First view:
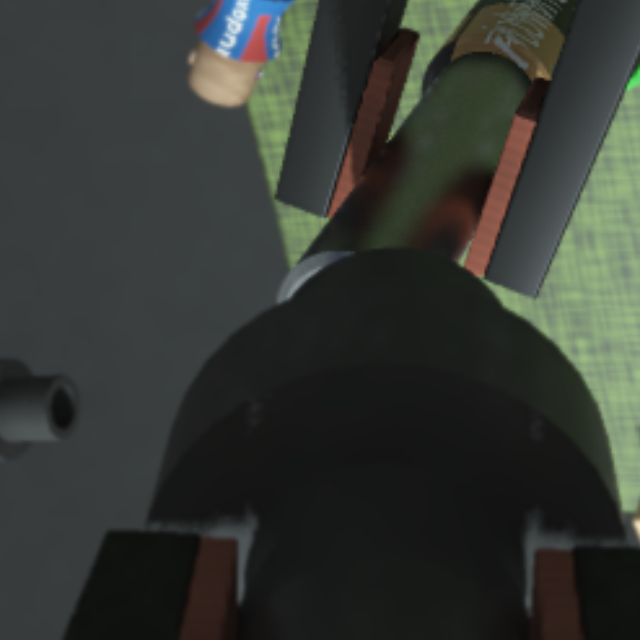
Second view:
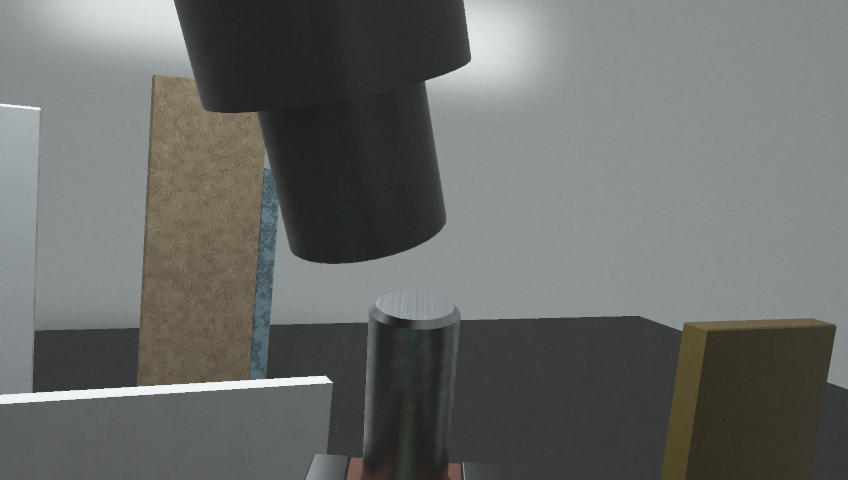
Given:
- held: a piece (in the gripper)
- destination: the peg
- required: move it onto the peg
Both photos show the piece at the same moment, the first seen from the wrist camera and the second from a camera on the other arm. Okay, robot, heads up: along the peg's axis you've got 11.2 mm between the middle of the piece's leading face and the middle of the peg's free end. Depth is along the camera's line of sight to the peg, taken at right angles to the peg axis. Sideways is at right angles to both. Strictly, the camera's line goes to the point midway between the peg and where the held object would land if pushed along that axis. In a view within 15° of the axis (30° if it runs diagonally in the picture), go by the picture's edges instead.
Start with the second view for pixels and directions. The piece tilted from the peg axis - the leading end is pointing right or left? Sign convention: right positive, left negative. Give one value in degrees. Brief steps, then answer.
Leading end at [368, 232]
20 mm back along its center line: [336, 72]
If it were straight, that would be at [374, 69]
The difference has a component of 37.4 px left
At about 8.56 px/mm, that's 37.4 / 8.56 = 4.4 mm
Its rear end leans asin(4.4 / 20) = 13° that way, so its leading end points right
=> 13
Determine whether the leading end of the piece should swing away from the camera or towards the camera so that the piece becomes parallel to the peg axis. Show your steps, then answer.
If it were straight, the piece would be seen about 74° from end-on
It's seen about 71° from end-on
Its rear end leans 74 - 71 = 3° towards the camera, so its leading end points away from the camera
=> towards
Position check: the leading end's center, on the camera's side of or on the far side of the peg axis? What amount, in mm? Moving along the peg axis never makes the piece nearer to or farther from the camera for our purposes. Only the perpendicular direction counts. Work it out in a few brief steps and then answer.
The second view: leading end at [368, 232], peg at [415, 304]
The first view: leading end at [394, 362], peg at [342, 322]
Let g be the gap along the axis, d the offset away from the second view's camera, and s the offset to the right in the second view
s ≈ -6.5 mm
In the second view it looks 8.7 mm out along the axis: 0.93 g + 0.37 d + 0.01 s = 8.7
In the first view it looks 0.4 mm out along the axis: 0.49 g + 0.84 d + 0.23 s = 0.4
Solving: g = 11.1 mm, d = -4.2 mm
=> 4.2 mm to the camera's side
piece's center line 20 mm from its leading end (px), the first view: [389, 490]
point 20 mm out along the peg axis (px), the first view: [271, 432]
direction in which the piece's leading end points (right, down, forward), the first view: [-0.01, -0.27, 0.96]
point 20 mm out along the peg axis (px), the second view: [423, 159]
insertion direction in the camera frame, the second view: [-0.06, 0.96, 0.29]
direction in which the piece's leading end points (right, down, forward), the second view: [0.16, 0.92, 0.35]
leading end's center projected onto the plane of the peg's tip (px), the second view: [365, 314]
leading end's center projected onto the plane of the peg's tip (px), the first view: [426, 304]
